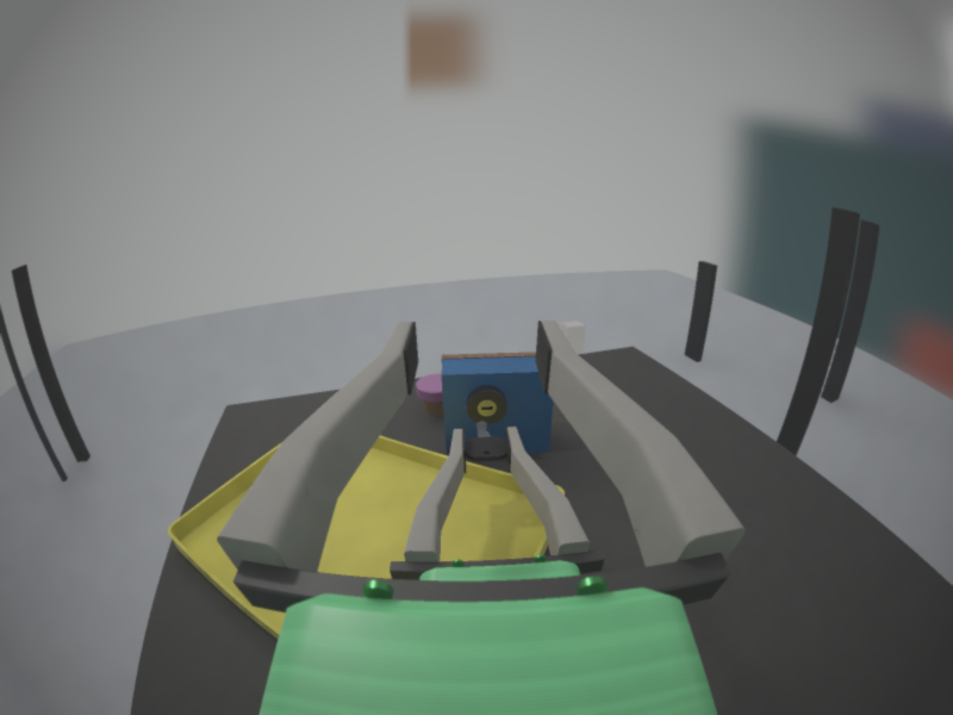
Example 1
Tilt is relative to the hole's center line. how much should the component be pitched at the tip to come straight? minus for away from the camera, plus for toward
+7°

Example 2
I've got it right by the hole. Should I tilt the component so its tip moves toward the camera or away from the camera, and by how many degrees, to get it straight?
Tip toward the camera, 7°

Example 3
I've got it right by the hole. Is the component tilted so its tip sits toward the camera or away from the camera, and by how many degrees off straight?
Tip away from the camera, 7°

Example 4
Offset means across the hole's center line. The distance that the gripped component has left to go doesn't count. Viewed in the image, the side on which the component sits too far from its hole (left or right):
Left

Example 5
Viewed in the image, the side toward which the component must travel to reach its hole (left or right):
Right

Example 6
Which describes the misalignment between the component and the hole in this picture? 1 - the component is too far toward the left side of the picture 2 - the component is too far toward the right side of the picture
1
